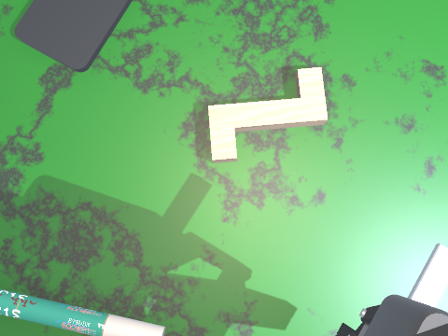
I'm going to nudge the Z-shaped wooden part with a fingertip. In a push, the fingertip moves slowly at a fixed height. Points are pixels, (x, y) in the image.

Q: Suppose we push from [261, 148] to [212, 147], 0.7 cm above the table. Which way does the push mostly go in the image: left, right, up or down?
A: left

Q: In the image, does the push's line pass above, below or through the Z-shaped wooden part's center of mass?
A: Below it

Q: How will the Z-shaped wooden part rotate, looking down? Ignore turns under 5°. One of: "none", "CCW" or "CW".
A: CW
